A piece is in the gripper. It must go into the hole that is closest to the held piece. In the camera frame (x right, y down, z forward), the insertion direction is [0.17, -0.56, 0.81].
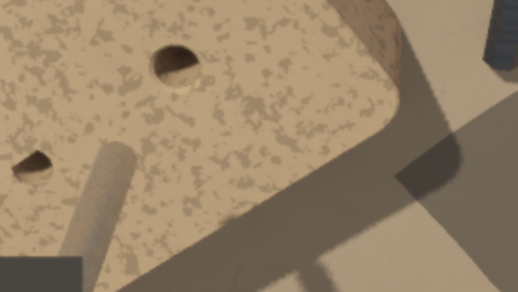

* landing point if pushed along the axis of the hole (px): (147, 61)
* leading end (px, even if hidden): (117, 157)
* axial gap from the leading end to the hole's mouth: 29.1 mm
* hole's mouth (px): (176, 69)
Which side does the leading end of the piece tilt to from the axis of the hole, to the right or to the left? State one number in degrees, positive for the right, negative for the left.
2
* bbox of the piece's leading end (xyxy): [101, 143, 133, 172]
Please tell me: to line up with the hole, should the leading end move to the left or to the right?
right
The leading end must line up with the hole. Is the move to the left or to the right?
right
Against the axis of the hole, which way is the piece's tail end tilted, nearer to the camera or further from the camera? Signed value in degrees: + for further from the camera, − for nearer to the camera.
-1
